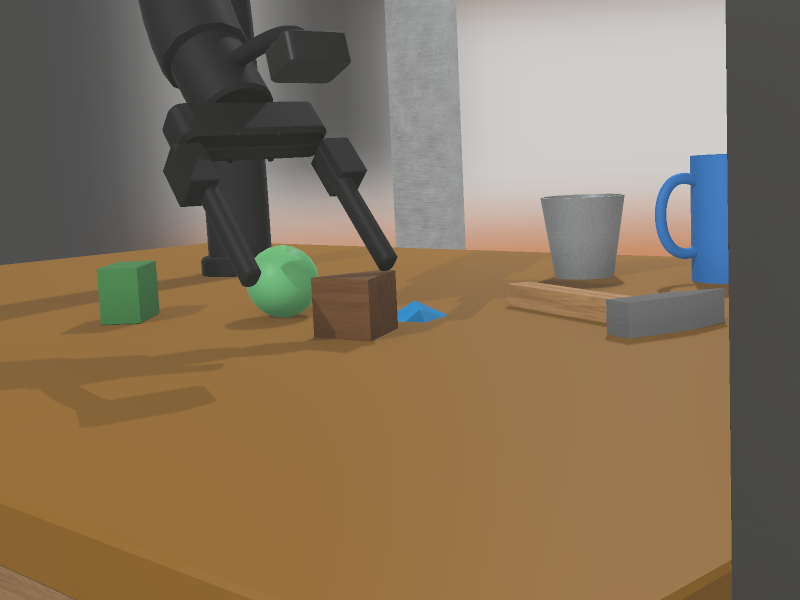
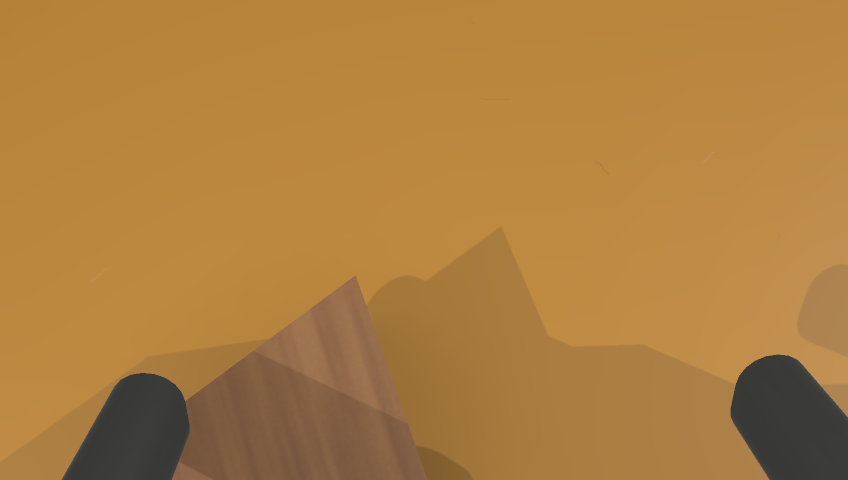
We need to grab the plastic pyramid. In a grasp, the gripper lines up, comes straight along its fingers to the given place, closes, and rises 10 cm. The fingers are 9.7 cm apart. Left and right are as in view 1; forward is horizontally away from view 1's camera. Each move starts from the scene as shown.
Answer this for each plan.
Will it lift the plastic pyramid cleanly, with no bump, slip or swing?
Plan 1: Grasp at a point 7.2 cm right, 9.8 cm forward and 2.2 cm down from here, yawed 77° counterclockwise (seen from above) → No.
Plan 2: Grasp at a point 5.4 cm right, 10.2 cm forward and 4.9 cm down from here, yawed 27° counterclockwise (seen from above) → No.
